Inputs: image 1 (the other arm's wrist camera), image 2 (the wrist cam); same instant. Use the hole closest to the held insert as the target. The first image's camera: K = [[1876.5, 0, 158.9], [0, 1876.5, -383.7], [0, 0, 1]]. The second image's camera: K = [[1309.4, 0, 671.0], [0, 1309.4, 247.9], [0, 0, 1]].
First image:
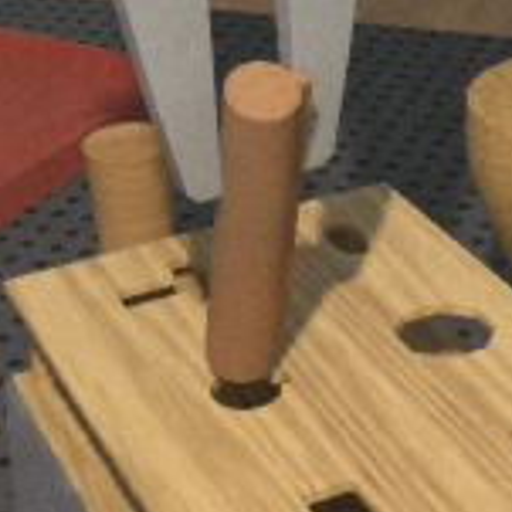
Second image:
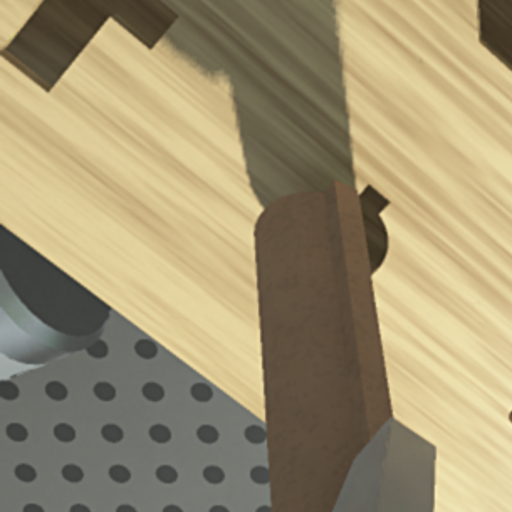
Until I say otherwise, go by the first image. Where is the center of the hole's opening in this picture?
(245, 389)
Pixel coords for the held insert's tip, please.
(239, 354)
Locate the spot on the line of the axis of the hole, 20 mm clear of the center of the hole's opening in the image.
(237, 276)
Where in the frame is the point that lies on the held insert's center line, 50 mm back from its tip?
(257, 149)
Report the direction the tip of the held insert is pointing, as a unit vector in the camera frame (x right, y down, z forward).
[-0.03, 0.84, 0.54]
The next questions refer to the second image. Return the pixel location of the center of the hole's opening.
(337, 238)
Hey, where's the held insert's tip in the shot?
(307, 227)
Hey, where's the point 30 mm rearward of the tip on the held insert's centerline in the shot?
(329, 426)
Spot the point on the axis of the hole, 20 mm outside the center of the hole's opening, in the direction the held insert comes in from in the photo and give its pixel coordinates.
(292, 312)
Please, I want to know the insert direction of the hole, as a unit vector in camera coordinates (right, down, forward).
[0.00, -0.39, 0.92]
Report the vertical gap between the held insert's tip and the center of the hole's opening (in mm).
4.2 mm
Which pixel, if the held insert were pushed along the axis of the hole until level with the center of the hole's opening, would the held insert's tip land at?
(316, 214)
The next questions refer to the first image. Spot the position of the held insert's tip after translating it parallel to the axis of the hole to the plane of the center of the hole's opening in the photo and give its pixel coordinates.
(241, 377)
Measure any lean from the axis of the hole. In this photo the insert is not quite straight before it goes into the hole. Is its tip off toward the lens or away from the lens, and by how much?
Away from the lens, 24°
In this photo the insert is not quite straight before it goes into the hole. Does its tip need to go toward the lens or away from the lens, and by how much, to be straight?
Toward the lens, 24°
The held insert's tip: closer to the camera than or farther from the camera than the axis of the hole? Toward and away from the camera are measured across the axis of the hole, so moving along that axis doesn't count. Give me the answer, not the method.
farther
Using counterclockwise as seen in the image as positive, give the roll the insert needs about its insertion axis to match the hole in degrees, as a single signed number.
-5
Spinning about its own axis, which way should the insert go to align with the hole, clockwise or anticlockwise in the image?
It should go clockwise.
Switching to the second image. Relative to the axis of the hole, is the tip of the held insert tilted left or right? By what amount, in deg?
left, 15°
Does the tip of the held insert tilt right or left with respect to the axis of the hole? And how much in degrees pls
left, 15°
